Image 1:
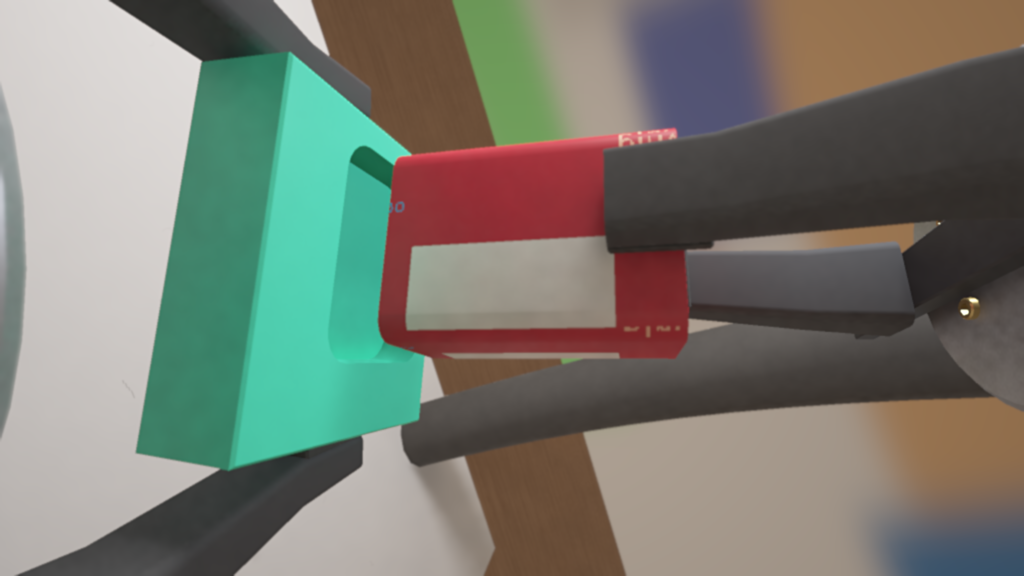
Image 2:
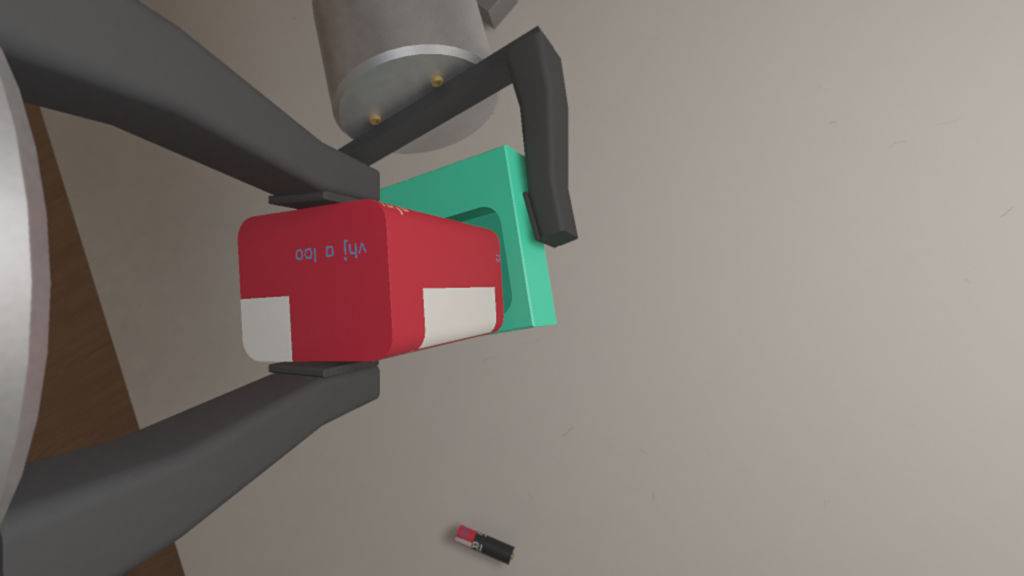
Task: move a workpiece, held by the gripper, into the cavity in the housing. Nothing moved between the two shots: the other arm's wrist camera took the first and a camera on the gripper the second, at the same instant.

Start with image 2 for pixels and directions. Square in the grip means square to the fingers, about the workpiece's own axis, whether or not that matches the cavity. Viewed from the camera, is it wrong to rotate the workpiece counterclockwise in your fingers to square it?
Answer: Yes
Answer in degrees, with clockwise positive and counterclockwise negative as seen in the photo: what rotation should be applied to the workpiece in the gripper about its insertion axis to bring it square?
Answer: +4°
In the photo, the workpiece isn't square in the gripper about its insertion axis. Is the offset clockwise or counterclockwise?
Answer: Counterclockwise
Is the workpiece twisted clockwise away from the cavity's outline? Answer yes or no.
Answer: Yes
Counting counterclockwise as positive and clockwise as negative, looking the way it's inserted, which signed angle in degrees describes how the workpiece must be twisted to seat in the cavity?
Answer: 7°
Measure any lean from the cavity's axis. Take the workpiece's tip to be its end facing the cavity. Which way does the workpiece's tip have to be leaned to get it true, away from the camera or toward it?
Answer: Toward
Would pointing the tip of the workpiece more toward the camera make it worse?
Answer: No
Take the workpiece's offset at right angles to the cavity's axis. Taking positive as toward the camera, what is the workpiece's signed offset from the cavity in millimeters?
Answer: +2.4 mm
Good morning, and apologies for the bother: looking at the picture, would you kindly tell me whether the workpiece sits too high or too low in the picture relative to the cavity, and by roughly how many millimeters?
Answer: Too low, by 4.8 mm
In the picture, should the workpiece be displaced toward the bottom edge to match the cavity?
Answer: No
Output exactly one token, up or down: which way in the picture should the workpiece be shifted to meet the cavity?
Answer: up
